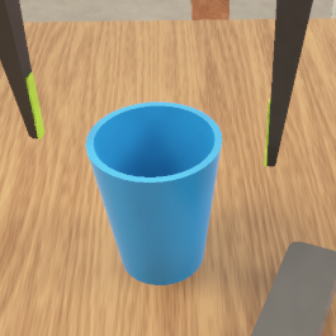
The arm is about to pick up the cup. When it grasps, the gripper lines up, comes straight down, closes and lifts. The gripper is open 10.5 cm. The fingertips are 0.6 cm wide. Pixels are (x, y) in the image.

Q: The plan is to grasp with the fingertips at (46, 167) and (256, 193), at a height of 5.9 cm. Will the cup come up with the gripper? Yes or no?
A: Yes
